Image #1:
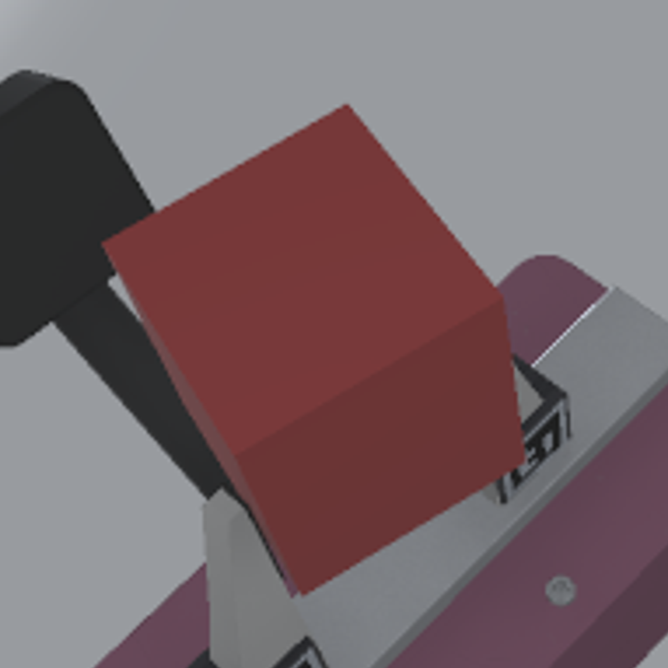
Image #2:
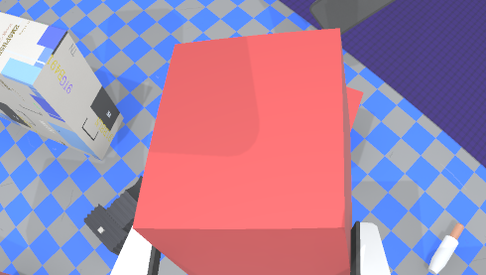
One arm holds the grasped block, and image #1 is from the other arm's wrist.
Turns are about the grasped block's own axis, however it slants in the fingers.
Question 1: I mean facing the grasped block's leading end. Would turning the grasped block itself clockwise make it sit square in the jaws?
No
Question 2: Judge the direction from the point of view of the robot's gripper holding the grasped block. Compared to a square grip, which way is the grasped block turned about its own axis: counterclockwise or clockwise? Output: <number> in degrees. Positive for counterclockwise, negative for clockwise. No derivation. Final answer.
+14
